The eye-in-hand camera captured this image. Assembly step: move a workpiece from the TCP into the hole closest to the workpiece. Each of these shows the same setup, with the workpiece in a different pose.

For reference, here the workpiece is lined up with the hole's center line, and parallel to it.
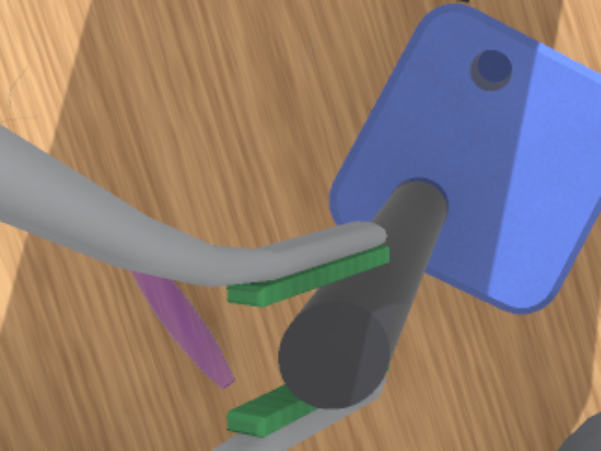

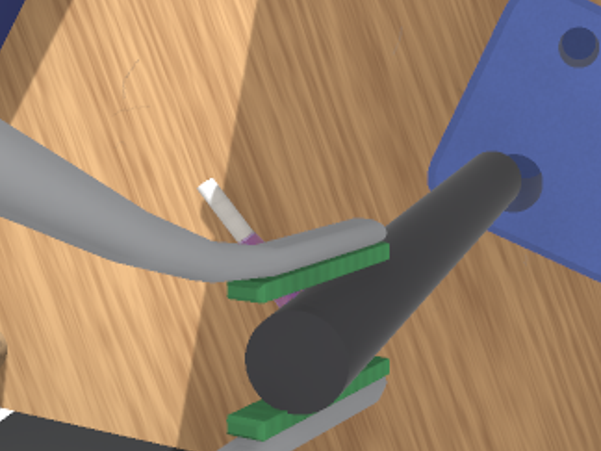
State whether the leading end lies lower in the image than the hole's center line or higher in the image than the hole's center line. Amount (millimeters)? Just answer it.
Higher, 1.9 mm
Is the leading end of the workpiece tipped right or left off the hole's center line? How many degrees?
Right, 9°
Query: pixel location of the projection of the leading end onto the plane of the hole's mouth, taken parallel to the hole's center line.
[496, 173]

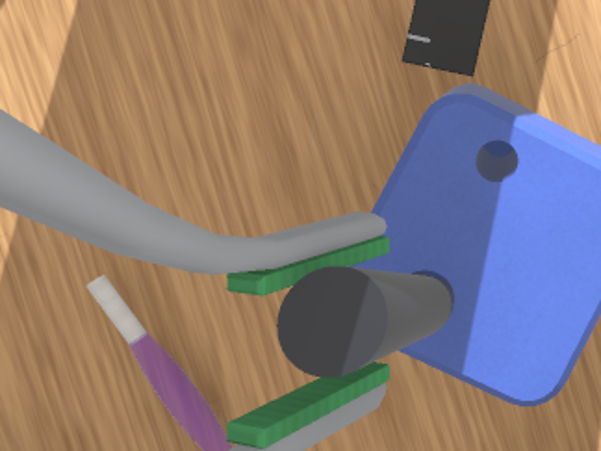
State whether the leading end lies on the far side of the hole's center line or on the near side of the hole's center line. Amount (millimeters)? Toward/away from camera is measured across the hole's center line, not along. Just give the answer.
Far side, 0.2 mm
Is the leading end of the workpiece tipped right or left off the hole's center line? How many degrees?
Right, 6°
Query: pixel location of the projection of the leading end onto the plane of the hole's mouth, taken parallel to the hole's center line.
[423, 301]

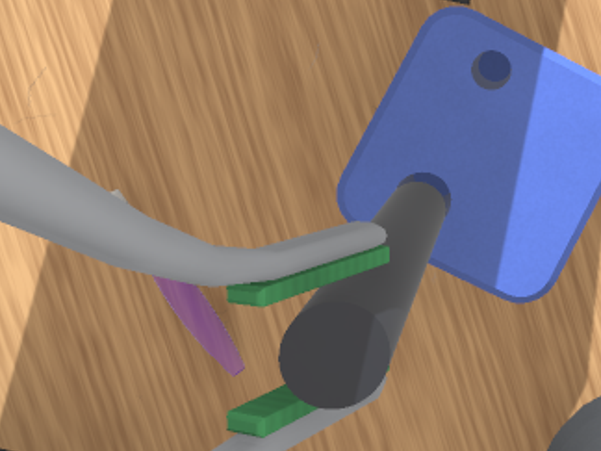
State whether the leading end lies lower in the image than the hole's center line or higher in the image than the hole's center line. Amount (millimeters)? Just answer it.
Higher, 0.1 mm
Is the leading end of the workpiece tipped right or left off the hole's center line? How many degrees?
0°
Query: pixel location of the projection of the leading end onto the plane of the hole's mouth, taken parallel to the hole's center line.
[422, 200]

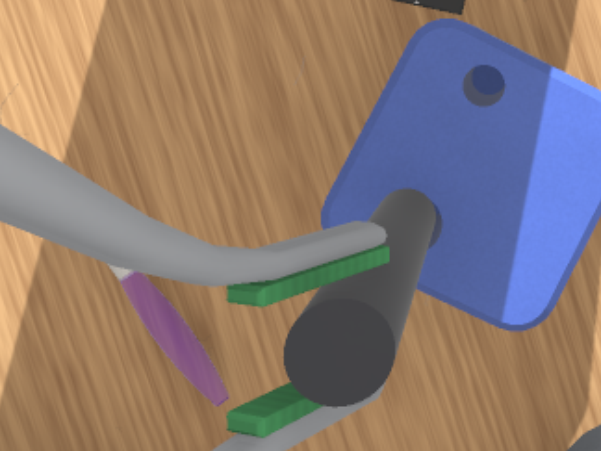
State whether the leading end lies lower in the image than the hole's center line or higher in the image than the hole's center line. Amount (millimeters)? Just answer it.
Higher, 1.7 mm
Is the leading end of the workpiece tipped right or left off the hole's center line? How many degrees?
Left, 2°
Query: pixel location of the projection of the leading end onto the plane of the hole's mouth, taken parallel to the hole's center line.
[407, 215]
